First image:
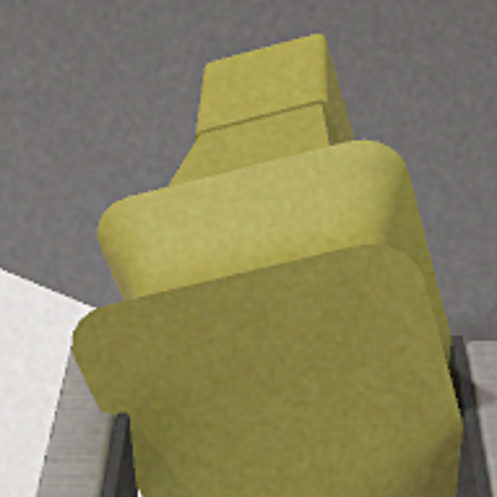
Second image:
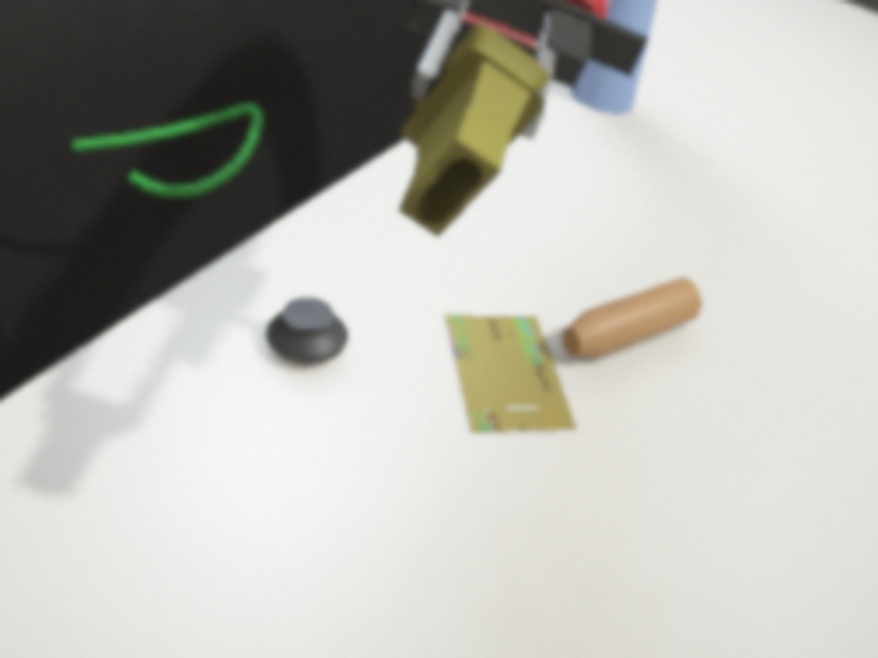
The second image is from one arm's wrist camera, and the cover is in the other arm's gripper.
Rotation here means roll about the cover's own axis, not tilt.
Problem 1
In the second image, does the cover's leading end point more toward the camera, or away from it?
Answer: toward

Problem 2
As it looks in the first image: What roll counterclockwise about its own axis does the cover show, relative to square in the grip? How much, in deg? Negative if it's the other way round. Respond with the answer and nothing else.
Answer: +16
